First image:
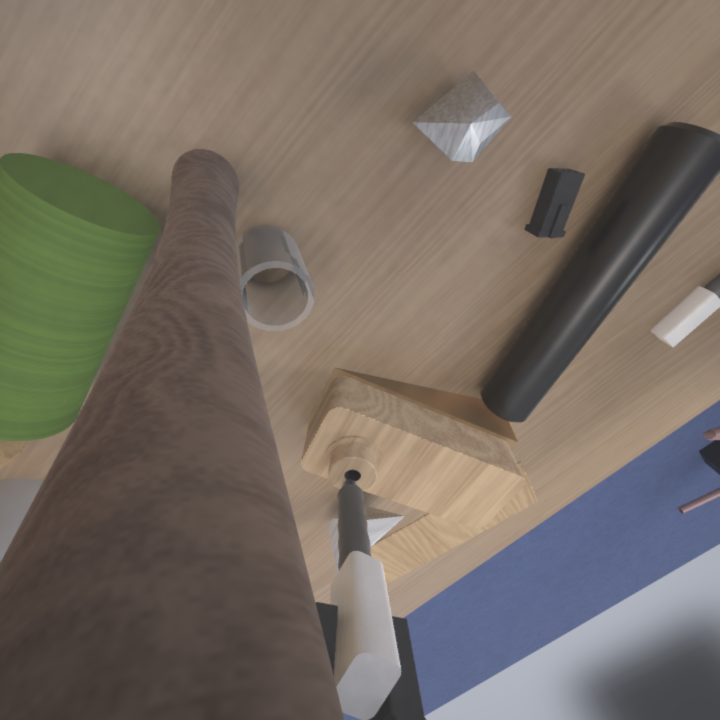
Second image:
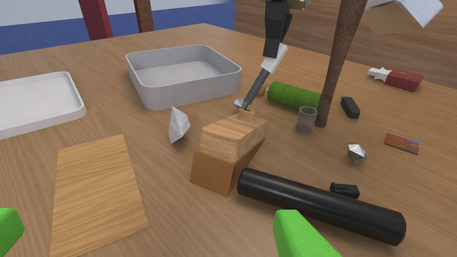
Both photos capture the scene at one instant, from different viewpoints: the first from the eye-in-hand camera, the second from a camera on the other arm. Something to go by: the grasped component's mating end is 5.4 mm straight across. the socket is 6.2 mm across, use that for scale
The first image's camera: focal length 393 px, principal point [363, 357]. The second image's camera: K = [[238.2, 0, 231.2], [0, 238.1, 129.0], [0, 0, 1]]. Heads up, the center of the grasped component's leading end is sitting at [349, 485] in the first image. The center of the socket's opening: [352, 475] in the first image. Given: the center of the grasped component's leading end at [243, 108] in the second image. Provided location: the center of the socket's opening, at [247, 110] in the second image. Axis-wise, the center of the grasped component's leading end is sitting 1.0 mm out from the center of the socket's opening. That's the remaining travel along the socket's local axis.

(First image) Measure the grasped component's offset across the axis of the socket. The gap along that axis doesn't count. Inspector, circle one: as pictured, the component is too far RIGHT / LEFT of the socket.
Left
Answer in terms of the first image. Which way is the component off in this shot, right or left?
It's off to the left.
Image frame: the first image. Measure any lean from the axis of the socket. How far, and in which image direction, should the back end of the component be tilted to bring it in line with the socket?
4° to the left
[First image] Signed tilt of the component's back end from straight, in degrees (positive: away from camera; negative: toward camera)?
-19°
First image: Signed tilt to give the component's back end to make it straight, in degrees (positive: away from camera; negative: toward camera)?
+19°
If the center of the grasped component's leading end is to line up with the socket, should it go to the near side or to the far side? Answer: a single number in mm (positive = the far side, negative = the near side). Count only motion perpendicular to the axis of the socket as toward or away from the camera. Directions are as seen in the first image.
-4.2
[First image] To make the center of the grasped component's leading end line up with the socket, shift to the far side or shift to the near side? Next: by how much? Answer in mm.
Near side, 4.2 mm
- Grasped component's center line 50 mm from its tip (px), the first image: [357, 588]
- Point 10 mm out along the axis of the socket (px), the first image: [351, 497]
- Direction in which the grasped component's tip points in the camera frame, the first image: [-0.07, -0.18, 0.98]
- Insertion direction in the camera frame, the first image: [0.01, -0.49, 0.87]
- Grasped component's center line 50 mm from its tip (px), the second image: [268, 66]
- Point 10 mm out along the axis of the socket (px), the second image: [249, 101]
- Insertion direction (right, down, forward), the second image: [-0.17, 0.94, 0.31]
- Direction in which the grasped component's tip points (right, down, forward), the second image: [-0.48, 0.81, 0.35]
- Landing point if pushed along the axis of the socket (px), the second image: [243, 109]
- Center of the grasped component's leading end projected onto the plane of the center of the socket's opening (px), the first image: [349, 483]
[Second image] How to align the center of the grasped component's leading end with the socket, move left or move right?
Right
